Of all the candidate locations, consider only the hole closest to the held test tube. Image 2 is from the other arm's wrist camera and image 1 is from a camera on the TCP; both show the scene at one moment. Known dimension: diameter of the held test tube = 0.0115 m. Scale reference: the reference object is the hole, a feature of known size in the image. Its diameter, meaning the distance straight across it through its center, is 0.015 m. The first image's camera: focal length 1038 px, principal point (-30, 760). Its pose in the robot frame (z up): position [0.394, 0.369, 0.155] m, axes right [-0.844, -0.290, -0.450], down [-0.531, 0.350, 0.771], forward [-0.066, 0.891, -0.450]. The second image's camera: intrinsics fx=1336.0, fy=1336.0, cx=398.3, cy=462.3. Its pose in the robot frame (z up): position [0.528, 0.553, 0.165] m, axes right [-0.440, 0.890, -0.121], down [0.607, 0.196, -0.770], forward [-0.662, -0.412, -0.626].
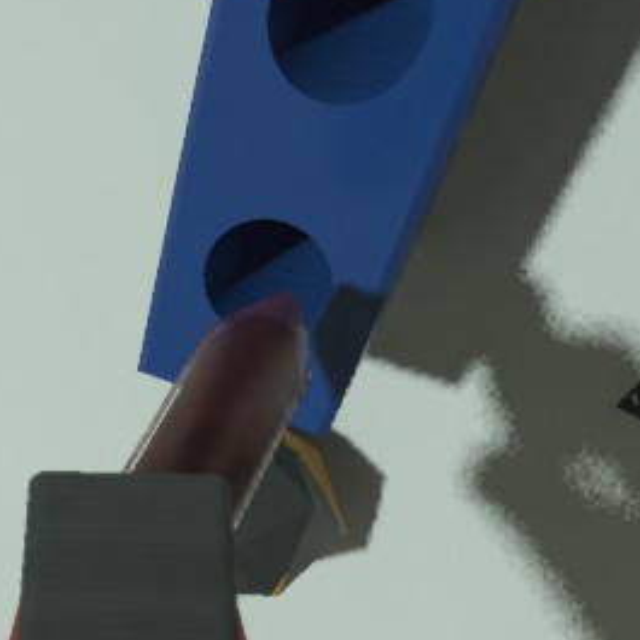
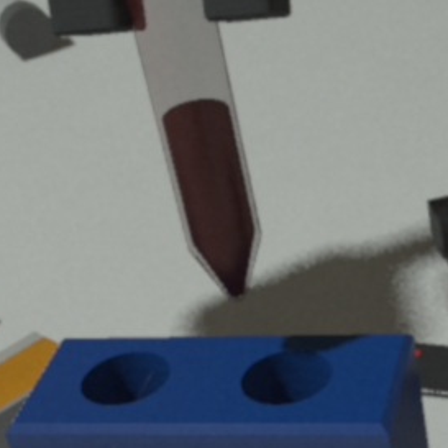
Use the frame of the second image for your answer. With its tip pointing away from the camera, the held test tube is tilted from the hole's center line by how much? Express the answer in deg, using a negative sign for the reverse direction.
0

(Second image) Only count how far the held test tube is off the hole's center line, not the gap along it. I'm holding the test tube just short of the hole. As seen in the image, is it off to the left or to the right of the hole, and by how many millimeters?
To the left, 4.8 mm

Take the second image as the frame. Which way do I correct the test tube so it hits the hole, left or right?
right

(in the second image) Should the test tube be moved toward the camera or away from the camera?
toward the camera

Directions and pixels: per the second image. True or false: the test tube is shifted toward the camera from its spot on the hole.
False
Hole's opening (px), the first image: (266, 283)
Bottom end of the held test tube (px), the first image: (286, 305)
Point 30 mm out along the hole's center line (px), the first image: (171, 449)
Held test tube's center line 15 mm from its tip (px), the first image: (236, 395)
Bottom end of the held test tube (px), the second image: (237, 297)
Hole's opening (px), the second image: (286, 376)
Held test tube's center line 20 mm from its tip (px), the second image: (211, 182)
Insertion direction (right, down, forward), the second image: [0.12, 0.77, 0.63]
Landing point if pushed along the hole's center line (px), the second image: (252, 361)
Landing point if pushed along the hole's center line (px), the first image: (321, 240)

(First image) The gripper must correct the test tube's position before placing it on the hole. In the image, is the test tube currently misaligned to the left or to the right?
To the right

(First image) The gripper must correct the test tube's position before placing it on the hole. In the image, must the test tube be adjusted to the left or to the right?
To the left
